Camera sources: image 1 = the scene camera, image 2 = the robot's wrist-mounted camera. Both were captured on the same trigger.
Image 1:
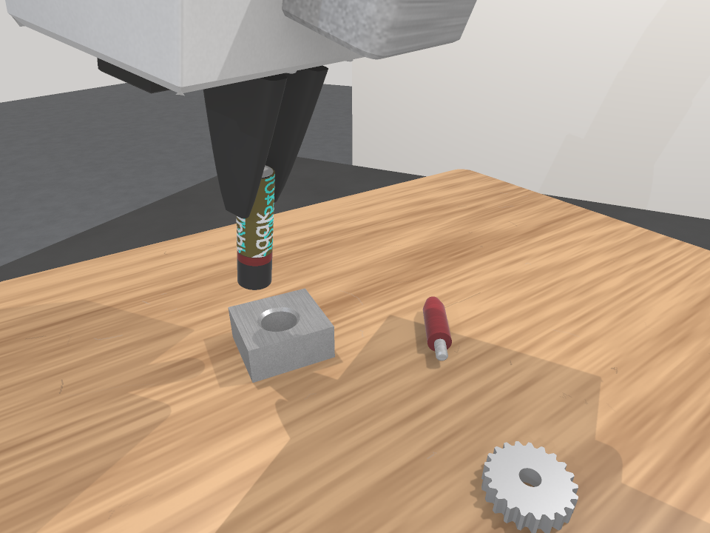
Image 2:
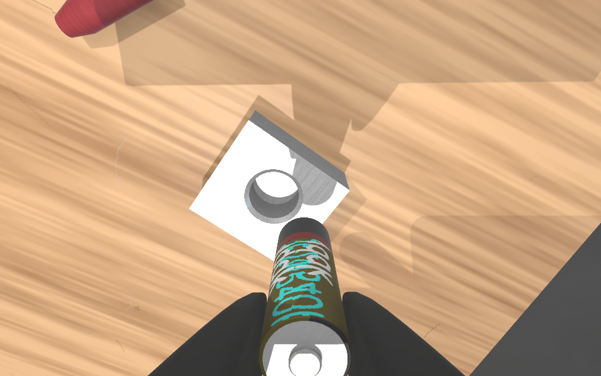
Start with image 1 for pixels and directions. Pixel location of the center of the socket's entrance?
(278, 318)

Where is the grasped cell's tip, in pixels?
(254, 280)

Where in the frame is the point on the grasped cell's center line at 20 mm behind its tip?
(254, 240)

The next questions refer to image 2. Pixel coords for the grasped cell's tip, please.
(304, 241)

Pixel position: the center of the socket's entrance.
(273, 197)

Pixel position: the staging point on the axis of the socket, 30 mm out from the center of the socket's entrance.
(265, 240)

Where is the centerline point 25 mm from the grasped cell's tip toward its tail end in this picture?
(304, 283)

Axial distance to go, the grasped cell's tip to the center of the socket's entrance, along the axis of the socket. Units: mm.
25.2 mm

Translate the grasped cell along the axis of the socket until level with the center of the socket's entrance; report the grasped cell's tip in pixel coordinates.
(304, 205)

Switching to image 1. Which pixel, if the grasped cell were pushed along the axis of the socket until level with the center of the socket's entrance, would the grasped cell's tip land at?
(260, 328)

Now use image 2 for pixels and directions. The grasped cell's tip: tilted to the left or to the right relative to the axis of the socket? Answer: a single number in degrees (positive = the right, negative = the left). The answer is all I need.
+1

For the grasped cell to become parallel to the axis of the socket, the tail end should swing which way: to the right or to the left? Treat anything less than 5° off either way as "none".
none

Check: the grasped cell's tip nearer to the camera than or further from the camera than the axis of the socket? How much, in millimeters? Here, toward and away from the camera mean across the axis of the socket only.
1.9 mm further

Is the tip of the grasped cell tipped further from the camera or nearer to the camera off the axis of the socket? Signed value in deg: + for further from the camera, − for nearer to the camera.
+8

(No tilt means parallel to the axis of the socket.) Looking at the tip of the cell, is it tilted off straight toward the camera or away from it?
Away

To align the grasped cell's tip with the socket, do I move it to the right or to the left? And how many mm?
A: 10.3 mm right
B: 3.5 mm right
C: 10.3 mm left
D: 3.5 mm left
C
